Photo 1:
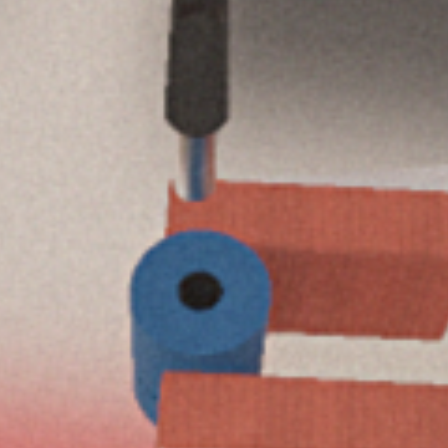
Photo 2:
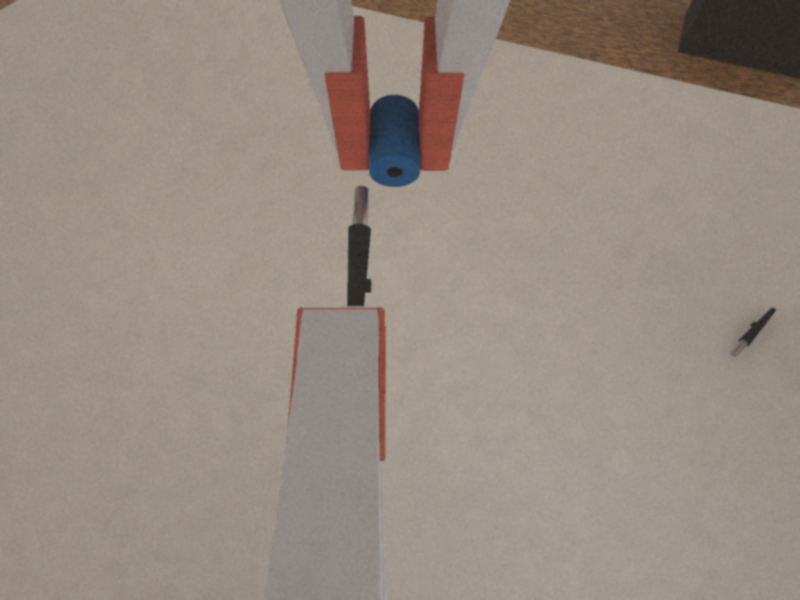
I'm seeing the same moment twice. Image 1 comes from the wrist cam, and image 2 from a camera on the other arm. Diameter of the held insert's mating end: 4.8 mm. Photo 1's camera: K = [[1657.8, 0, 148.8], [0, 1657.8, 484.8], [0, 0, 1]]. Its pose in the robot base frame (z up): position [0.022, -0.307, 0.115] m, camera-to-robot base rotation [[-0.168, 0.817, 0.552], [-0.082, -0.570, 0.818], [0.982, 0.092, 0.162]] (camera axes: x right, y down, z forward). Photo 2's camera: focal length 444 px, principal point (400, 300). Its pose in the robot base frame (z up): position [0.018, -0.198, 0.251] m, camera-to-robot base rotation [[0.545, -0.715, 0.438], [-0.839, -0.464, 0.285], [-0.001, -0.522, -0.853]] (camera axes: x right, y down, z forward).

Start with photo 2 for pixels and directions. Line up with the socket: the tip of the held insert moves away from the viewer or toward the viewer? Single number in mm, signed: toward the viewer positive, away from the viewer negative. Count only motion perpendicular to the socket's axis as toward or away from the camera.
1
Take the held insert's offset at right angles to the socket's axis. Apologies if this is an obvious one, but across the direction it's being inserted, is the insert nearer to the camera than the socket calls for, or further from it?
further
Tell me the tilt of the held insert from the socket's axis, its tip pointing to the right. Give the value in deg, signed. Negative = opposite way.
1
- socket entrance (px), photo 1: (199, 291)
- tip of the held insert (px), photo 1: (194, 185)
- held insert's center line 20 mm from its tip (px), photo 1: (197, 77)
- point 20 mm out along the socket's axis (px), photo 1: (203, 198)
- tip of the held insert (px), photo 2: (361, 189)
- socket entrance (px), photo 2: (394, 172)
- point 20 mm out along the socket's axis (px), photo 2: (394, 226)
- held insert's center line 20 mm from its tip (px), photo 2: (358, 245)
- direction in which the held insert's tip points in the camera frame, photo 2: [0.02, -0.94, 0.35]
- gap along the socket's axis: 6 mm
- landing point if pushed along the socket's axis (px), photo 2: (362, 173)
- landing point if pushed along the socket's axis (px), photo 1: (193, 213)
